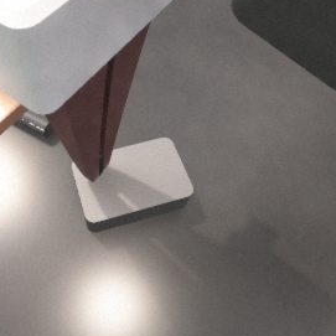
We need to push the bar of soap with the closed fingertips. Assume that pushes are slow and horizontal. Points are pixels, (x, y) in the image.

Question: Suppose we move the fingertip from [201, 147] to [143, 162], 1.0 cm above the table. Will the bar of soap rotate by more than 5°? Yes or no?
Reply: Yes
